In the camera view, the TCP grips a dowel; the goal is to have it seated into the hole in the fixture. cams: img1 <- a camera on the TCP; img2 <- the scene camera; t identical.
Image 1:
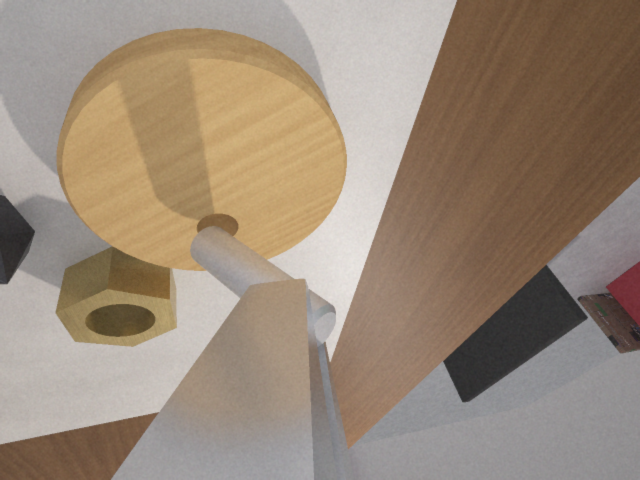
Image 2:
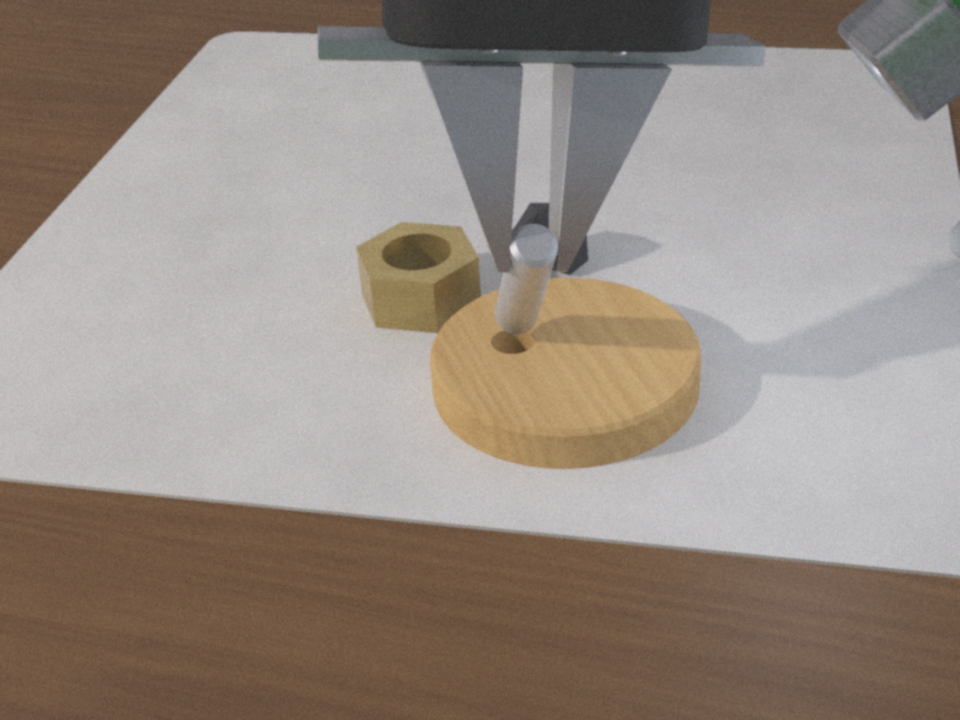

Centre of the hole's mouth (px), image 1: [217, 228]
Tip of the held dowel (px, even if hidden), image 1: [206, 243]
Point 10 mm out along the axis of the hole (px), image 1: [220, 249]
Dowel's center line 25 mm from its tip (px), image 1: [253, 278]
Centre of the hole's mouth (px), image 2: [513, 341]
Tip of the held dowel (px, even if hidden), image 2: [515, 316]
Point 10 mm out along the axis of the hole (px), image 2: [511, 315]
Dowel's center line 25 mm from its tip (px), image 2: [524, 284]
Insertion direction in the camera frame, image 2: [0.05, 0.81, 0.58]
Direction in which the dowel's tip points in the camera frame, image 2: [-0.08, 0.36, 0.93]
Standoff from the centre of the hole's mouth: 6.8 mm
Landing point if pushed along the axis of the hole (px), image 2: [516, 333]
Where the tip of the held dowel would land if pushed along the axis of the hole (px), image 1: [205, 228]
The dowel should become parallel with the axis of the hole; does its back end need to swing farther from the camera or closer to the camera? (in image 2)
Farther
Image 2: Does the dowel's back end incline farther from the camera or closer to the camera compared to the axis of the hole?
Closer
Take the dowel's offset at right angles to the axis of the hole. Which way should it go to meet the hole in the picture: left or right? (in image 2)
Left
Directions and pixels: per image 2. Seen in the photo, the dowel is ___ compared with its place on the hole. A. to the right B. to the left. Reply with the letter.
A
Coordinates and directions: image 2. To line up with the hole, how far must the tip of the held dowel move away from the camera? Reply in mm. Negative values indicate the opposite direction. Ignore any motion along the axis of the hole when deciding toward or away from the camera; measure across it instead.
-4.0
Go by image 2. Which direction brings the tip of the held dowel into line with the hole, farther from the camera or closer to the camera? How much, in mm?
4.0 mm closer
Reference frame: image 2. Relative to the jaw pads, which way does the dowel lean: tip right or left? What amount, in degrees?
2° right
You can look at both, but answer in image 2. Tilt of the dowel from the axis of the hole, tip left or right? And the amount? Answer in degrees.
7° left
